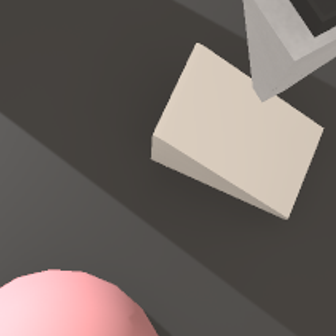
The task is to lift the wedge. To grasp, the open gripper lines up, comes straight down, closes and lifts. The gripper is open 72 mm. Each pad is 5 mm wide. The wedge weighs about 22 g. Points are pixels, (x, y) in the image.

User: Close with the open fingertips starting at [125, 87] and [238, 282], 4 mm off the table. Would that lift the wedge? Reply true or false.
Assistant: false
